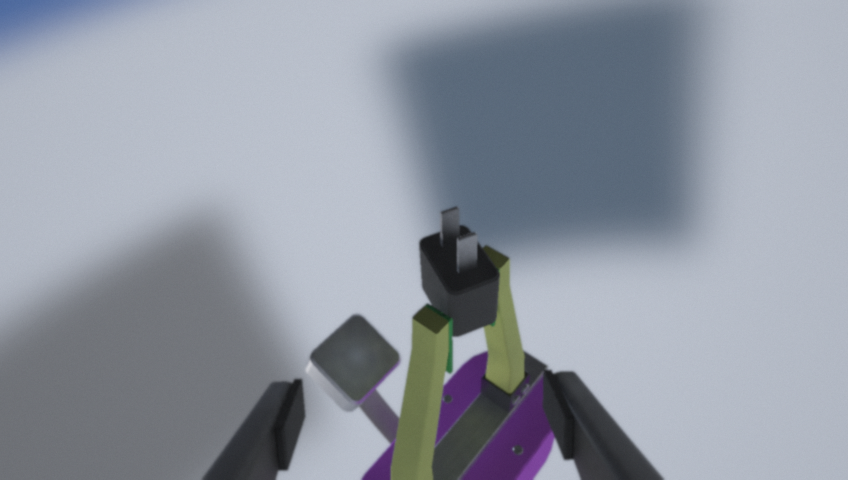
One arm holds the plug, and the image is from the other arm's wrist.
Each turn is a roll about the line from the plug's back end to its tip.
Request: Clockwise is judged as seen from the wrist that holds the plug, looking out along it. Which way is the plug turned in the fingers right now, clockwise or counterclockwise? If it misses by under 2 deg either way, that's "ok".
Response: counterclockwise
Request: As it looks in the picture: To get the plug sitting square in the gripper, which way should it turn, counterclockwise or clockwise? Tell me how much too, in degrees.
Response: 26.2 deg counterclockwise
